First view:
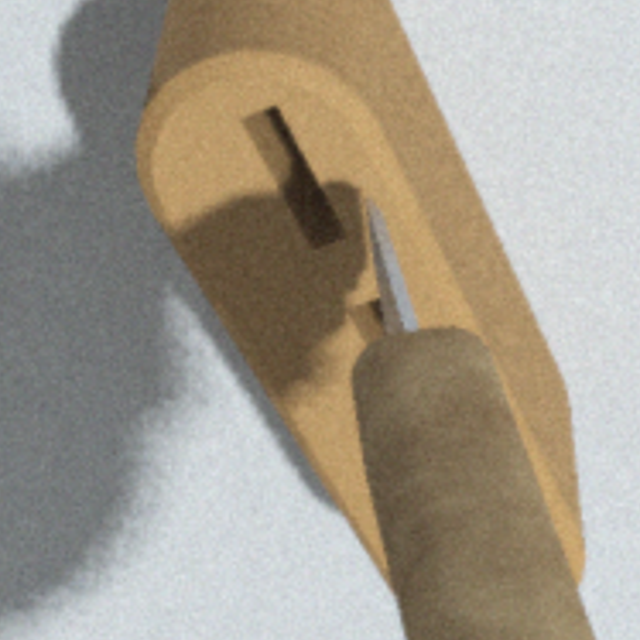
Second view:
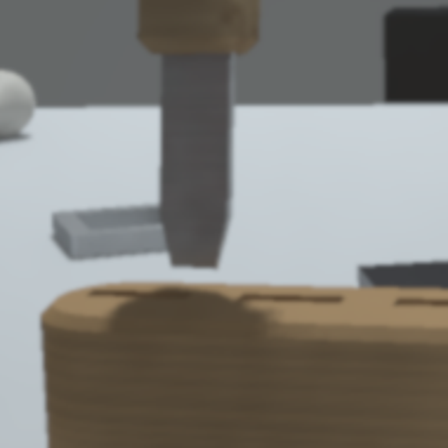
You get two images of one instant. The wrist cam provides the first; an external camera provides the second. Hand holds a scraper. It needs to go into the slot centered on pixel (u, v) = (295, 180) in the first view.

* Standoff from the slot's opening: 3 mm
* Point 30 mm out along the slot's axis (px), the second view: [129, 85]

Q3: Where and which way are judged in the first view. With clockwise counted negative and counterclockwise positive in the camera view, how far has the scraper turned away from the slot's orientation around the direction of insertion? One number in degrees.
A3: -18°

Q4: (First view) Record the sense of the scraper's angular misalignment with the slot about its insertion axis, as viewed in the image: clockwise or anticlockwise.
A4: clockwise
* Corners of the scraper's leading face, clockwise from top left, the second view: [171, 267], [173, 266], [218, 269], [215, 269]
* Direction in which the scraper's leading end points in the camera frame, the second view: [-0.02, 1.00, 0.00]

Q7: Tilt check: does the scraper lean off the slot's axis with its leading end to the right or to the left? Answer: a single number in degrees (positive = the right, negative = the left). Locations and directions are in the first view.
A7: -9
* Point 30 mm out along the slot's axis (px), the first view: [278, 360]

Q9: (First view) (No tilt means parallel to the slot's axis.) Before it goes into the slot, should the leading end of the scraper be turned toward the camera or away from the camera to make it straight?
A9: toward

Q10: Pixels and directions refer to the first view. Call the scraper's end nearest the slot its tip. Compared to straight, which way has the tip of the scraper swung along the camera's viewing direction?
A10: Away from the camera
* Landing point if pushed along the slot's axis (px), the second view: [195, 287]
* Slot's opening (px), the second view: [139, 293]

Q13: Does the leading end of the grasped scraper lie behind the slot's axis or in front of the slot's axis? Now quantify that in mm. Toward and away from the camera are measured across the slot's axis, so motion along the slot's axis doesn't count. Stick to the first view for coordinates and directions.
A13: 3 mm behind

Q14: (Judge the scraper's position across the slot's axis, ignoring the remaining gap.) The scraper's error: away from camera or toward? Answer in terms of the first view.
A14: Away from the camera.
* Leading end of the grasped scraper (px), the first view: [372, 235]
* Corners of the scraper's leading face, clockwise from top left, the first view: [364, 197], [370, 196], [380, 271], [374, 272]
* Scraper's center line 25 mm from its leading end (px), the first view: [413, 369]
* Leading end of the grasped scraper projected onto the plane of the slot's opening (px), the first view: [373, 220]

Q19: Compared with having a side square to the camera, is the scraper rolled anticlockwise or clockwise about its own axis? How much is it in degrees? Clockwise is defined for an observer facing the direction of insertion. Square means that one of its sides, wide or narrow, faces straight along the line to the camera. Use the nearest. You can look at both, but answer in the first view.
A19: 8° clockwise
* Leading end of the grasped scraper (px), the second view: [194, 268]
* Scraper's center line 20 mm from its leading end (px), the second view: [196, 130]

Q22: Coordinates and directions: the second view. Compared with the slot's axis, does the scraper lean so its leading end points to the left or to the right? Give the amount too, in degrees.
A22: 4° left

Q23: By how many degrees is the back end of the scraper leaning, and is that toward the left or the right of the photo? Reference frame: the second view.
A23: 4°, toward the right.
